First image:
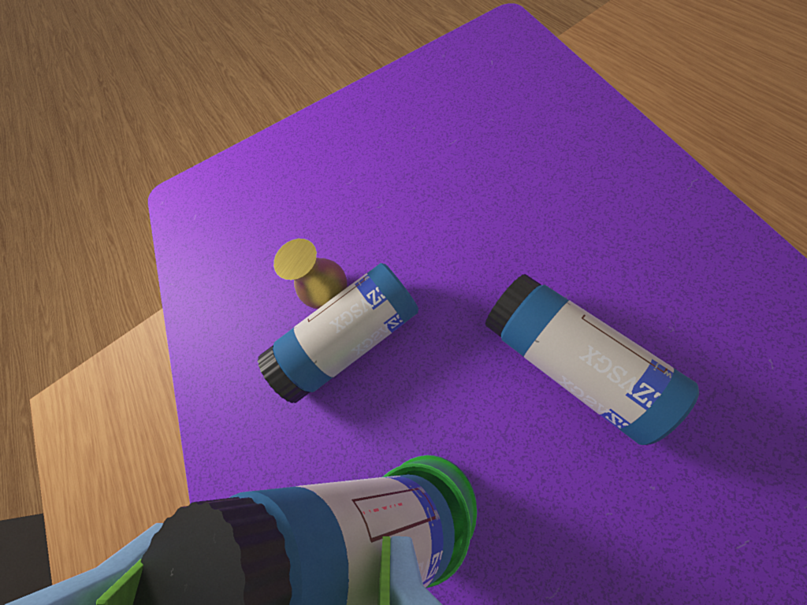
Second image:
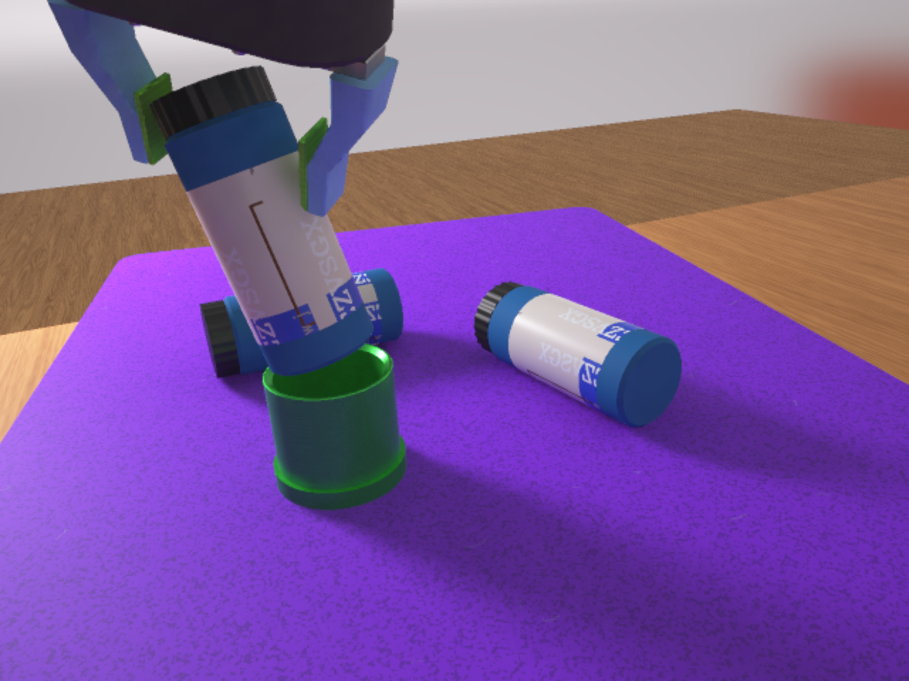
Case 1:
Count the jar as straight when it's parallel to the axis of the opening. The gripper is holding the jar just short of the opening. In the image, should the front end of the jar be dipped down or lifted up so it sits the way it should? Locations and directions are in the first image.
up
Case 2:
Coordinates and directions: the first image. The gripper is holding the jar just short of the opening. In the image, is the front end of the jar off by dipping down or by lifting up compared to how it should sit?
down
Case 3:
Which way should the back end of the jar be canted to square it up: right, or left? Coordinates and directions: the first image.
It should be canted right.
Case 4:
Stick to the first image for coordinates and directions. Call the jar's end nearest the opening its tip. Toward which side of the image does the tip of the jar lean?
Right
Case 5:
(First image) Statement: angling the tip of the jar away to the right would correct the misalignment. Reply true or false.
false
